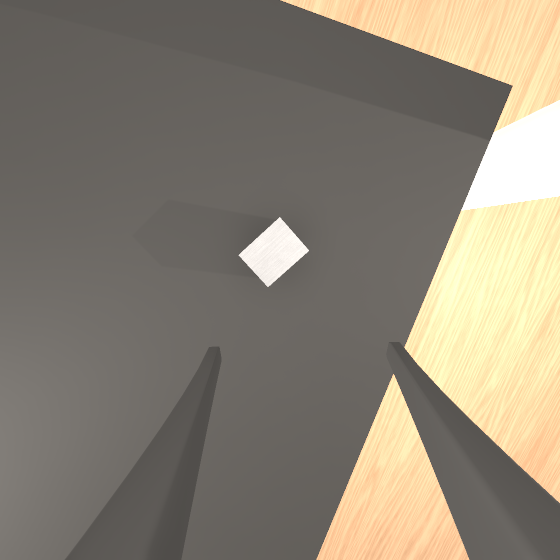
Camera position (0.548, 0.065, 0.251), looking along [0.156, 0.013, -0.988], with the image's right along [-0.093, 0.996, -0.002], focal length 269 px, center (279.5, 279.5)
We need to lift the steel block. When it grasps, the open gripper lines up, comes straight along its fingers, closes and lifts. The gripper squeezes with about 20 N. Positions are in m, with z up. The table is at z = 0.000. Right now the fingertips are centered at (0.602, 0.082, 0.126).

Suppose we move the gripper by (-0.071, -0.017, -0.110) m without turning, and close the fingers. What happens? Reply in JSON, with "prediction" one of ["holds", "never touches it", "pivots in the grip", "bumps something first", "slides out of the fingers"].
{"prediction": "slides out of the fingers"}
